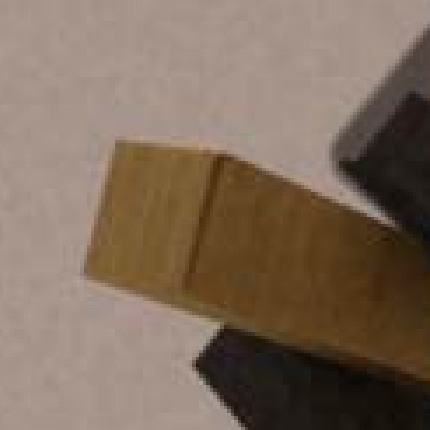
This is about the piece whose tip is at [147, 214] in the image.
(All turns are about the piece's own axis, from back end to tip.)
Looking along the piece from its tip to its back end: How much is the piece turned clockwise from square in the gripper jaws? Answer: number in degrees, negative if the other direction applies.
-30.8
